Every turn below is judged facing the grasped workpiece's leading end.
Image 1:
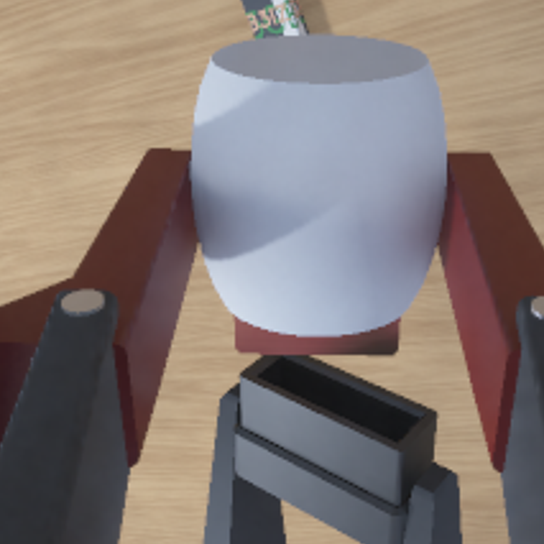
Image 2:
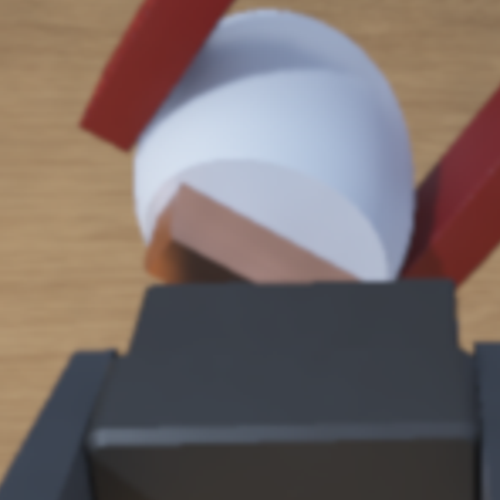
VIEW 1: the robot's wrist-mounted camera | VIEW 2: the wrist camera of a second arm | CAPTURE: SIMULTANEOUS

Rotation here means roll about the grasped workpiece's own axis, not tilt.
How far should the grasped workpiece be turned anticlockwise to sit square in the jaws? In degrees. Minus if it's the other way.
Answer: 0
